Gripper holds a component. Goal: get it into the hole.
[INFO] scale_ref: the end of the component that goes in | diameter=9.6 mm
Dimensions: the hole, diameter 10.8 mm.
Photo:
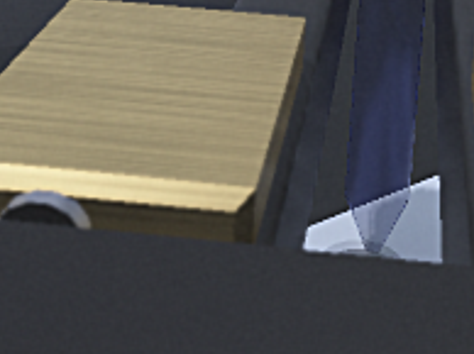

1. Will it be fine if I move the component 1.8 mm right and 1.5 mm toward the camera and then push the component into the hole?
Not yet. That move goes the wrong way. Move the component 1.8 mm left and 1.5 mm toward the camera. Then push it straight in.
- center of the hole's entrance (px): (360, 262)
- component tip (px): (372, 248)
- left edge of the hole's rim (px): (324, 260)
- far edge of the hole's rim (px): (361, 243)
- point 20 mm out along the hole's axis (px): (366, 136)
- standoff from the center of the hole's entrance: 1.5 mm
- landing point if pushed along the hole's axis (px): (372, 257)
